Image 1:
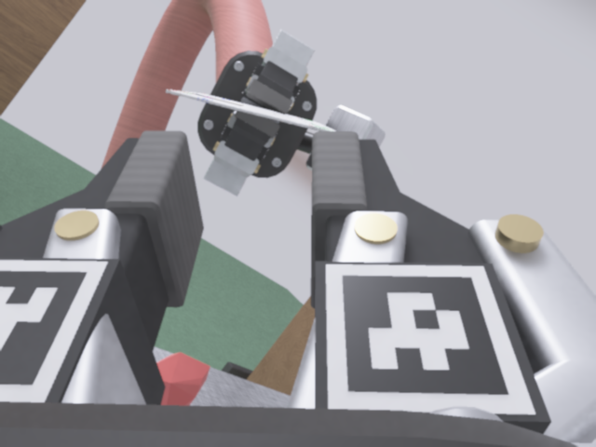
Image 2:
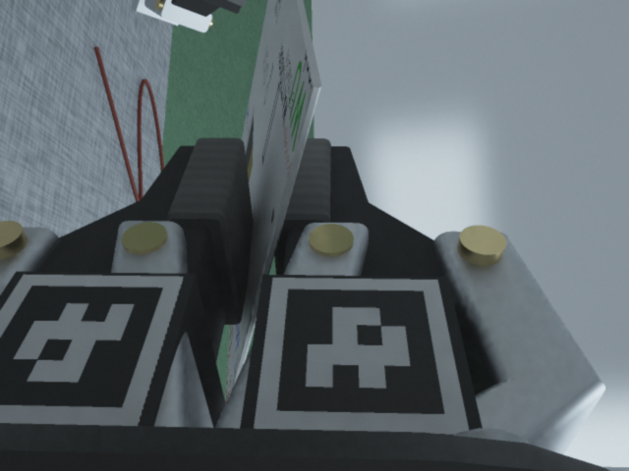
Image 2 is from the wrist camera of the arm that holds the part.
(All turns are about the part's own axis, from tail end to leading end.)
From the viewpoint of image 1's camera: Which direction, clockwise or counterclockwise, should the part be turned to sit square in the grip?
Clockwise
